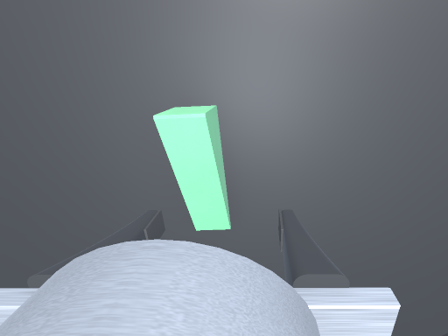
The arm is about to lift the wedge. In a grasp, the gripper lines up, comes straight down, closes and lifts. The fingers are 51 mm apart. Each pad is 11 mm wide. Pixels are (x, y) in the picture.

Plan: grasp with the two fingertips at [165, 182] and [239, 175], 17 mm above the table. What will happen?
It's held firmly, and lifts cleanly.
